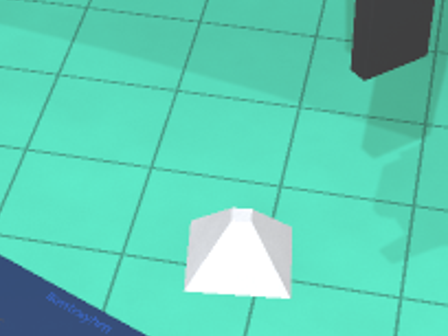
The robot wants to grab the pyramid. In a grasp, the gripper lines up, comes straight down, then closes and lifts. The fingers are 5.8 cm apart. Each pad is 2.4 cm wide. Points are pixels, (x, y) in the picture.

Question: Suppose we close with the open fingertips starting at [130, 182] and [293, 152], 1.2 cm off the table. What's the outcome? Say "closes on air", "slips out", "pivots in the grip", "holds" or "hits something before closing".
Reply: closes on air
